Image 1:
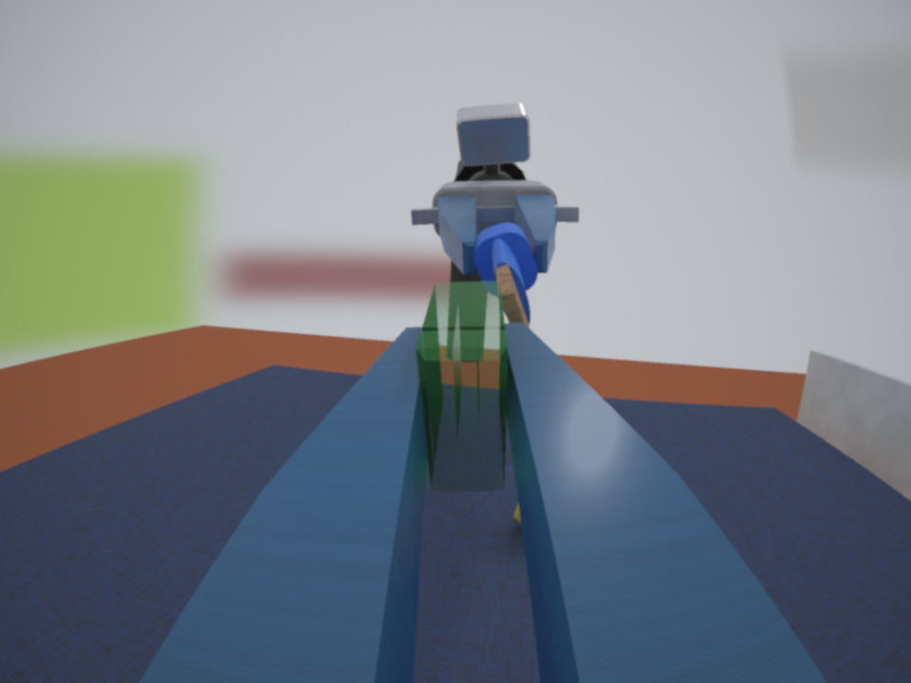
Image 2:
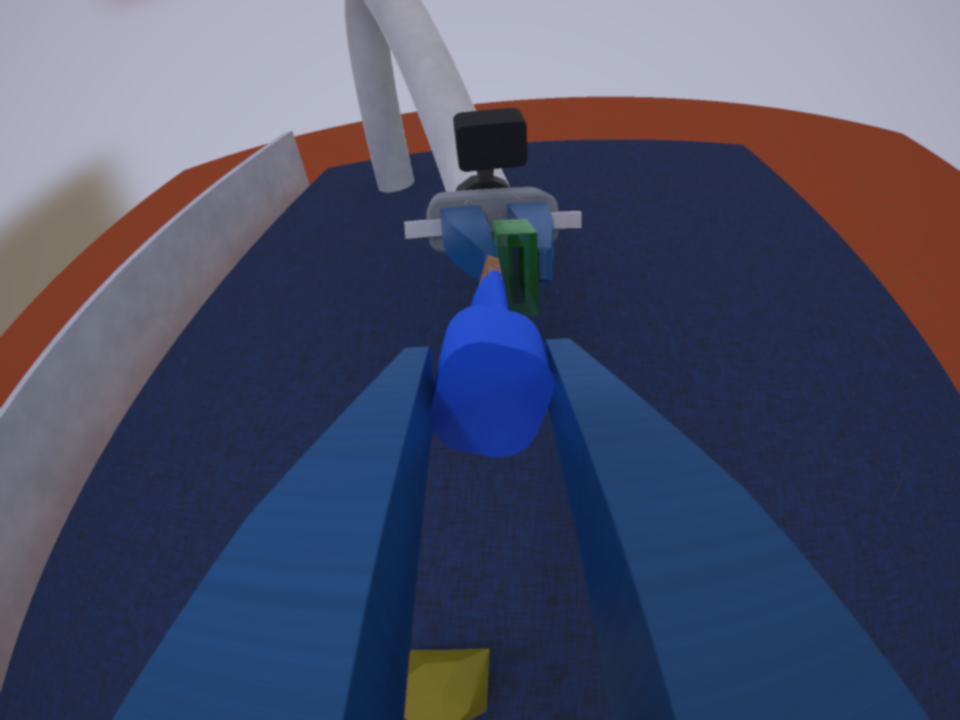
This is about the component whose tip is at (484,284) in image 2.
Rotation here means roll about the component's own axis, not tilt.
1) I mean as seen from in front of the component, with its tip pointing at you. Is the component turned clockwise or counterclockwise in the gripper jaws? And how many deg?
Counterclockwise, 19°

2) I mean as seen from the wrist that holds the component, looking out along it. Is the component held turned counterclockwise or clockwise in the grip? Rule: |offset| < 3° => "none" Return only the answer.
Clockwise

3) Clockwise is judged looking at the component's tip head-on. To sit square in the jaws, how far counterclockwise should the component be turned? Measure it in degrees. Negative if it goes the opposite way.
-19

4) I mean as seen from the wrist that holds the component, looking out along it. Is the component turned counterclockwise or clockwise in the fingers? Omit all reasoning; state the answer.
Clockwise
